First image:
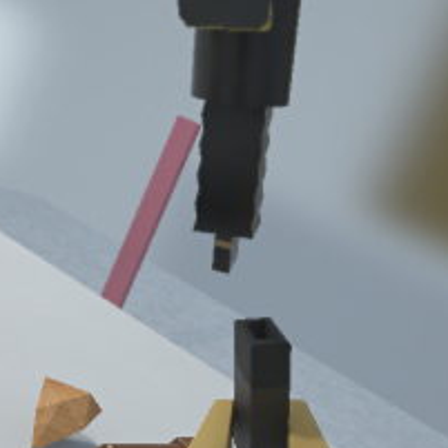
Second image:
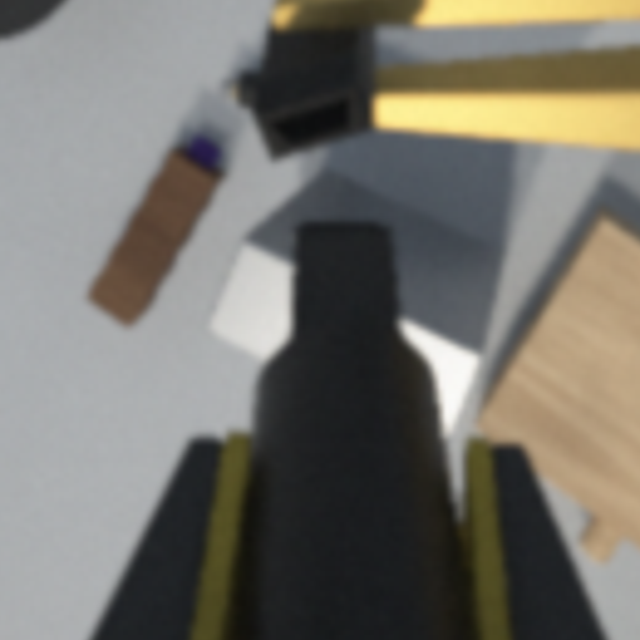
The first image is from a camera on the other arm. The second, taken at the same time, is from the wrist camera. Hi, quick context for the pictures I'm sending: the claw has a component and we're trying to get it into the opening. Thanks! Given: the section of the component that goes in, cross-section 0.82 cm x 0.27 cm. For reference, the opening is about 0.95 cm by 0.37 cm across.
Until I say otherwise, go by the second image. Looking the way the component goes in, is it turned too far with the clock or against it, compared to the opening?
With it
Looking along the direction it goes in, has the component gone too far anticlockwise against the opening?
No
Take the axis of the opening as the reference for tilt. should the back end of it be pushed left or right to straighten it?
left
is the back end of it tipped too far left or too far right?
right
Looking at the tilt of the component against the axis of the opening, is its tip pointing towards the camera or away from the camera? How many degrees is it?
Away, 6 degrees
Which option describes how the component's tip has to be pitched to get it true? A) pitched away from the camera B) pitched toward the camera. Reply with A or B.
B
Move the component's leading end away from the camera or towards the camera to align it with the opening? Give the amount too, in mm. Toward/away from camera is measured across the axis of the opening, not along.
Towards, 5.2 mm
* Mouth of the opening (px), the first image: (261, 330)
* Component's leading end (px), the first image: (224, 264)
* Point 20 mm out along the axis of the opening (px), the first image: (263, 206)
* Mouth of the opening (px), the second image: (313, 123)
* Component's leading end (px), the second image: (341, 234)
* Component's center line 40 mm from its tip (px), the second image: (352, 557)
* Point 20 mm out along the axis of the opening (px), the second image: (303, 240)
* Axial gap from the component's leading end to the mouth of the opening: 11.6 mm
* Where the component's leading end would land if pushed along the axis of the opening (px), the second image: (344, 167)
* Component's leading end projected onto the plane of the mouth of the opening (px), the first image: (224, 336)
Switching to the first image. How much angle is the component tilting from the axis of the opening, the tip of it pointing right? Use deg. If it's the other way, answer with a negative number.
-5
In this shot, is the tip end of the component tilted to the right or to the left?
It's tilted to the left.
